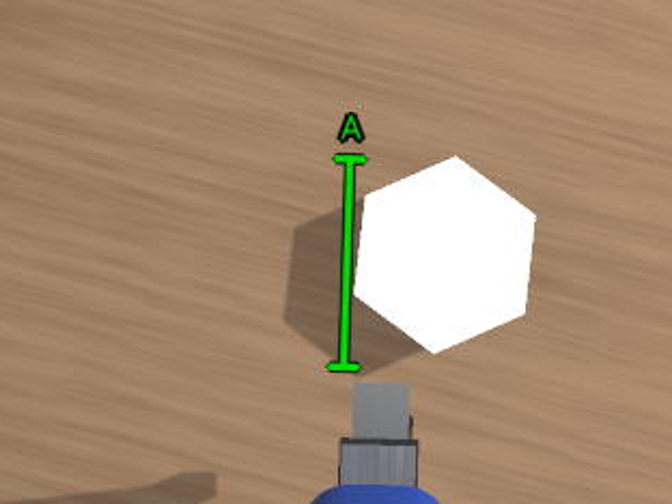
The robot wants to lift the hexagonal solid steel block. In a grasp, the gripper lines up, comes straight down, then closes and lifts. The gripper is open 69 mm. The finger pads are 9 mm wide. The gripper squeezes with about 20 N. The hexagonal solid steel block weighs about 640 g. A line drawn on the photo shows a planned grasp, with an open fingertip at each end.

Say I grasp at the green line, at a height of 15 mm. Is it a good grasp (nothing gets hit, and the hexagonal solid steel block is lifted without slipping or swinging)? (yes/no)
no
